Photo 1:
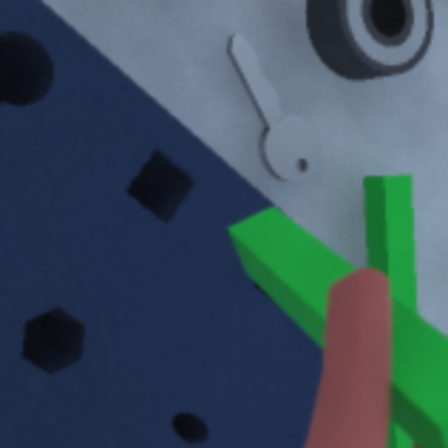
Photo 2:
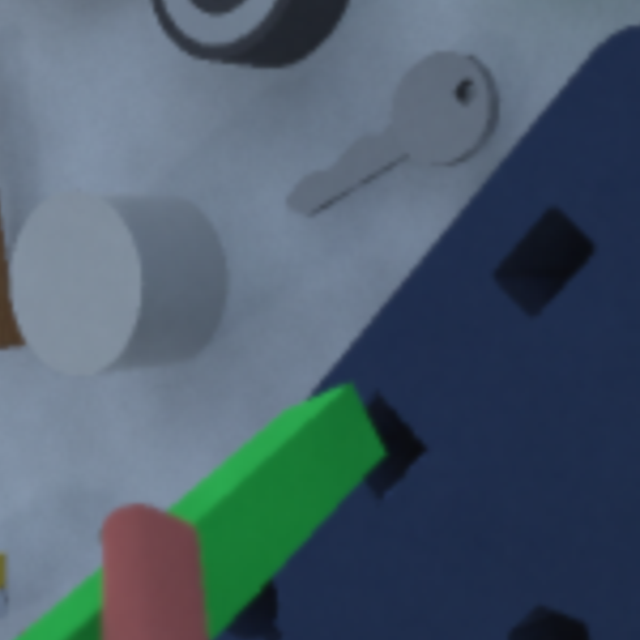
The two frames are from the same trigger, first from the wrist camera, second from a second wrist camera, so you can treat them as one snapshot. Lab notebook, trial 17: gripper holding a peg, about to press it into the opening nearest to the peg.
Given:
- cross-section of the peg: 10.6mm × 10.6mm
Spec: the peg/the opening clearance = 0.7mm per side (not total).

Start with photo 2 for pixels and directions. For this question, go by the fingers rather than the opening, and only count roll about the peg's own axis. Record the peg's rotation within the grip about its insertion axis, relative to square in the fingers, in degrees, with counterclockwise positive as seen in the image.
-25.2°
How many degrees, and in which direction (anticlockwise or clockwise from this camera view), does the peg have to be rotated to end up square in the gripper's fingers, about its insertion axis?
25.2°, anticlockwise
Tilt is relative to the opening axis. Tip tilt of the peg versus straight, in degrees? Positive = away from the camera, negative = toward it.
+10.1°
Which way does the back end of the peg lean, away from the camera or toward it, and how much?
Toward the camera, 10.1 degrees.
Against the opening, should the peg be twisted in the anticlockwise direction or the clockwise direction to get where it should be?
anticlockwise
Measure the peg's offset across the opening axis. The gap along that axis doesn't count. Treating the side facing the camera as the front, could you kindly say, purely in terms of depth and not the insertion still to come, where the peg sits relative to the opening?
In front of it
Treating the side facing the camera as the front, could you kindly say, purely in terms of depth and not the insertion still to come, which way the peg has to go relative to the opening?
Toward the back
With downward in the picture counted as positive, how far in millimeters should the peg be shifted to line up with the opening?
+3.5 mm
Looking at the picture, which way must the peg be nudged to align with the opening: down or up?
Down
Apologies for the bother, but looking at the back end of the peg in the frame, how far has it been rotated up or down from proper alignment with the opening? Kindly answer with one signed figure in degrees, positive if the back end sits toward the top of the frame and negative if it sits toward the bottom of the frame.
-15.4°
